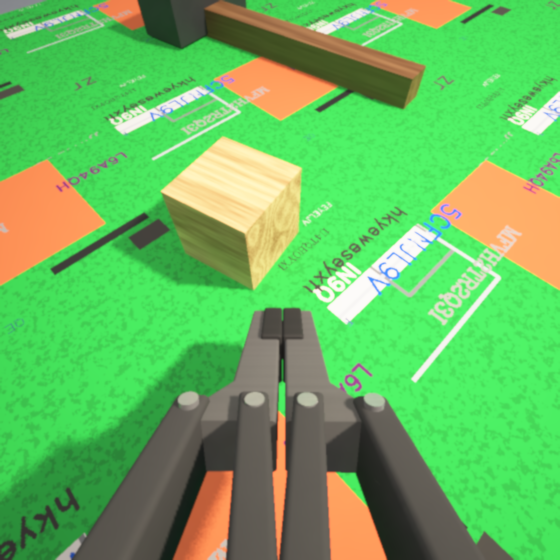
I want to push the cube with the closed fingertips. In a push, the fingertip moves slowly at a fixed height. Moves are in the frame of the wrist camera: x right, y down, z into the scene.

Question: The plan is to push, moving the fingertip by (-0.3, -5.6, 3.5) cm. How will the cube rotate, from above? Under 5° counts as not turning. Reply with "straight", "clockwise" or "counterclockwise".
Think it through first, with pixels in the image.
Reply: The push goes from (282, 329) to (275, 201).
In the image, it goes mostly up.
The center of mass is at (238, 214). Projected to the push's height, it's at (236, 203).
The push's line passes right of the center of mass.
Pushing up, right of the center of mass, turns it counterclockwise.
Answer: counterclockwise

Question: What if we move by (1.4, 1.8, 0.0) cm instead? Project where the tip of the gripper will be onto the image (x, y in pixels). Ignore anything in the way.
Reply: (319, 377)

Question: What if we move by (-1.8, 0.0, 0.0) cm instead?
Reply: (235, 329)

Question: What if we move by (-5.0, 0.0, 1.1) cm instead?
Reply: (158, 325)
